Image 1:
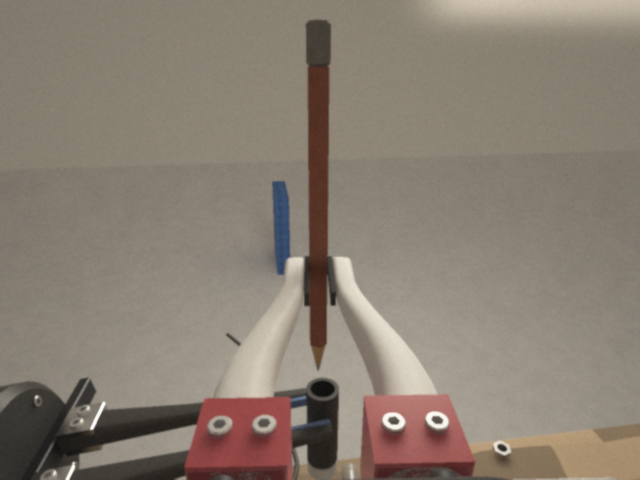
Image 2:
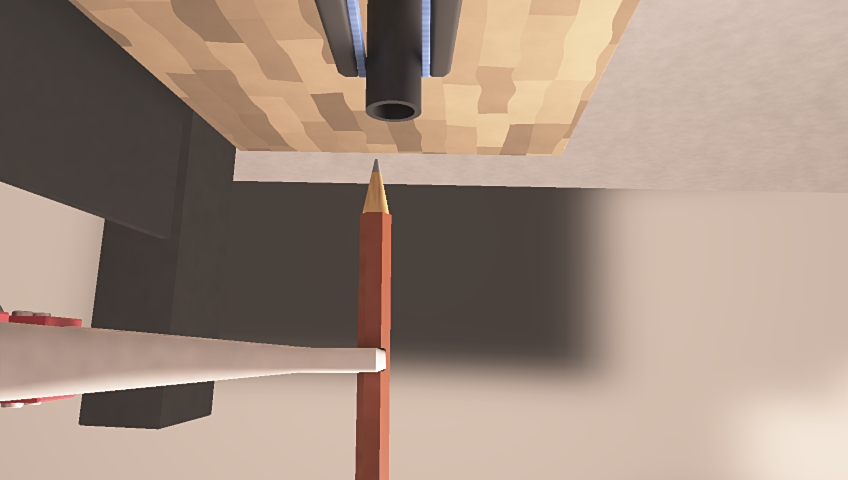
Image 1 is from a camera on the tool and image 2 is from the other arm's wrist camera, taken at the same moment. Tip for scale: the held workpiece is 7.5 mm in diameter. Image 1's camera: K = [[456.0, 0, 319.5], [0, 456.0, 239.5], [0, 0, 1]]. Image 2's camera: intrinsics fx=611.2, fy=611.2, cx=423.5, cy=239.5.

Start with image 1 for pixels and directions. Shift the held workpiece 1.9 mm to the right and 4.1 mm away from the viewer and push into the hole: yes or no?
Yes. It's already straight, so go ahead.
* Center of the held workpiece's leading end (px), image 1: [318, 370]
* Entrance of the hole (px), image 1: [322, 388]
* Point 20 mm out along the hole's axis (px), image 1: [322, 350]
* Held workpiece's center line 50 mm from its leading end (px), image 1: [318, 259]
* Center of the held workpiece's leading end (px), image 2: [376, 159]
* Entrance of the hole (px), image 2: [393, 111]
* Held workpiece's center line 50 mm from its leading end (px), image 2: [373, 368]
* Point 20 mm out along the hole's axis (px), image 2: [392, 188]
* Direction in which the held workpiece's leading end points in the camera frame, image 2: [0.00, -0.98, 0.17]
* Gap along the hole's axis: 13.2 mm
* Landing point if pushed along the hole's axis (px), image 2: [377, 108]
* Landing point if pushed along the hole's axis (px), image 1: [318, 395]
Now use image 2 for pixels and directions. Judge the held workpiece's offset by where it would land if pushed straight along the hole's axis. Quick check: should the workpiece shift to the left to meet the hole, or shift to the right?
It should shift to the right.
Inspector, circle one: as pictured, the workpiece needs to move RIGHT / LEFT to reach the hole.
Right
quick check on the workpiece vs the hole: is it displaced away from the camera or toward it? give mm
toward the camera, 2.0 mm
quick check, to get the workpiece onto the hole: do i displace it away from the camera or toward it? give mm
away from the camera, 2.0 mm
